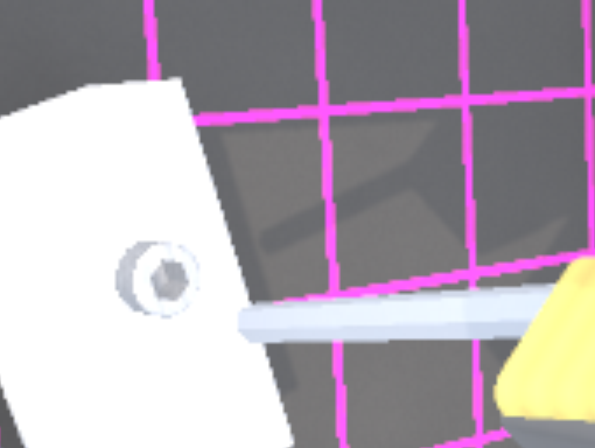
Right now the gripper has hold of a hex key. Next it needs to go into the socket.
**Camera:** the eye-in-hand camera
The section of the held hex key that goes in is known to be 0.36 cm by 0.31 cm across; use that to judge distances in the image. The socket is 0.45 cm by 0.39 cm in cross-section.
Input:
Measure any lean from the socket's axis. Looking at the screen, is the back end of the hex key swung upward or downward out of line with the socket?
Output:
upward
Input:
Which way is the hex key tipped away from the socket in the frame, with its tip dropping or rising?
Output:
dropping
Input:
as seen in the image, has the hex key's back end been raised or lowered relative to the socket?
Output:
it's been raised.
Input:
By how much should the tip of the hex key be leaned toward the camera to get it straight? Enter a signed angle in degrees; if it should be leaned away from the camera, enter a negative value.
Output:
4.8°
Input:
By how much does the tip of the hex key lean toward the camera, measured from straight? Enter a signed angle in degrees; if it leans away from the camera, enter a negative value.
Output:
-4.8°
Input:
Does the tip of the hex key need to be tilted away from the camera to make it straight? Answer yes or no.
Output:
no
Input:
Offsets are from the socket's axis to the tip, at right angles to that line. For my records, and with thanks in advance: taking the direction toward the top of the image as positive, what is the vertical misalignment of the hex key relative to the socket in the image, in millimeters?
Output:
-3 mm
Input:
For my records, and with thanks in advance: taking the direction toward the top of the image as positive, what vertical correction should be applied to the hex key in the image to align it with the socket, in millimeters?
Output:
+3 mm
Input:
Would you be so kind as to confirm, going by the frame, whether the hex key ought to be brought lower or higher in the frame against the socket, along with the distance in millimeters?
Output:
Higher, 3 mm
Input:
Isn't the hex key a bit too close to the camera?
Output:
No
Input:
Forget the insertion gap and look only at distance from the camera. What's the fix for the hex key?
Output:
Move it toward the camera.
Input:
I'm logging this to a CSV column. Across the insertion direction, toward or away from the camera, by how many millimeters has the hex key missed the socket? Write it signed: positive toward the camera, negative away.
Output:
-2
